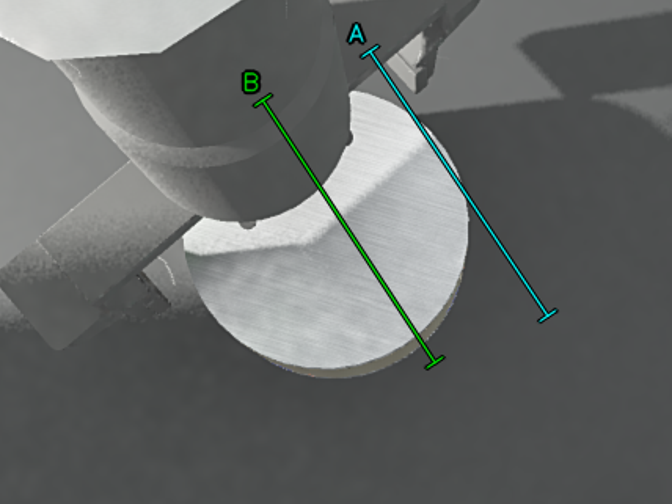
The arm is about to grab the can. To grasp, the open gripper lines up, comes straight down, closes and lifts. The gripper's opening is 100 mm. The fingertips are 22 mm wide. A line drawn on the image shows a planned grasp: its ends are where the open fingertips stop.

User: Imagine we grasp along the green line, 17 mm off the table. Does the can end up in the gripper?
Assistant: Yes
